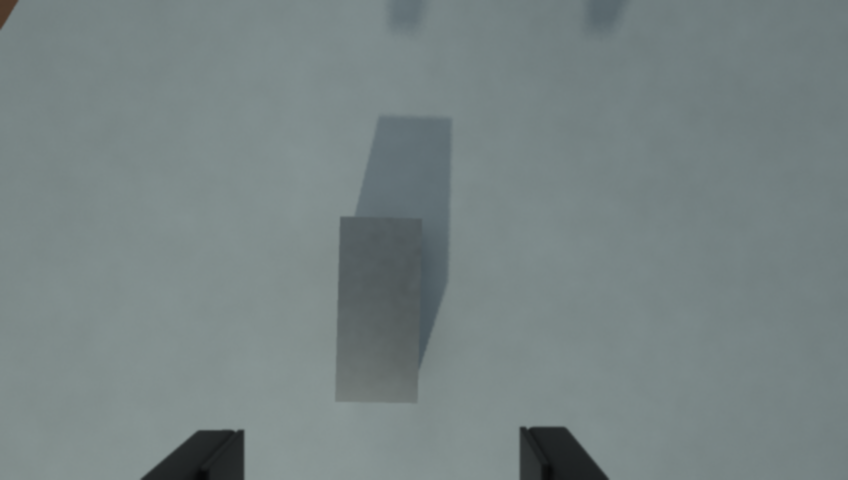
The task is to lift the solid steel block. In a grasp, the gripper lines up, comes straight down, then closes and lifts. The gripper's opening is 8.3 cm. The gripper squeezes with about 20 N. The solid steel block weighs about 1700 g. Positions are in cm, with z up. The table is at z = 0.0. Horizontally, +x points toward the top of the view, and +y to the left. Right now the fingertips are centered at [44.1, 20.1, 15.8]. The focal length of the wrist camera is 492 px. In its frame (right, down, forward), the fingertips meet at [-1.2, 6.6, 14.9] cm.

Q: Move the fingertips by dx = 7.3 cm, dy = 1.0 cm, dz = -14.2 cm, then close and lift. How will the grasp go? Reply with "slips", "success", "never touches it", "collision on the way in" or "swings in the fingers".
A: swings in the fingers

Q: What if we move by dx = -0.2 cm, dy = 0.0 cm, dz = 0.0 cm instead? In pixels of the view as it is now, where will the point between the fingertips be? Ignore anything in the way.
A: [382, 465]

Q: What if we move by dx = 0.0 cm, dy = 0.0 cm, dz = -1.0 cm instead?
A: [384, 446]

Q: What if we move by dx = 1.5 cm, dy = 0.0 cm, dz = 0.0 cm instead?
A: [382, 408]

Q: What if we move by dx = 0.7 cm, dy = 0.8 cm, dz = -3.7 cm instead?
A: [367, 398]

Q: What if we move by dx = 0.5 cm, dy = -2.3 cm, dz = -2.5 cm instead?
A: [451, 413]

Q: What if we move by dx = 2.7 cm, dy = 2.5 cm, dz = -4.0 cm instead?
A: [324, 343]

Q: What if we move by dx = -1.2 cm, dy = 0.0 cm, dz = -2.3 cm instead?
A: [387, 463]

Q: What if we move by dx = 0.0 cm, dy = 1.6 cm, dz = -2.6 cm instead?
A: [341, 427]
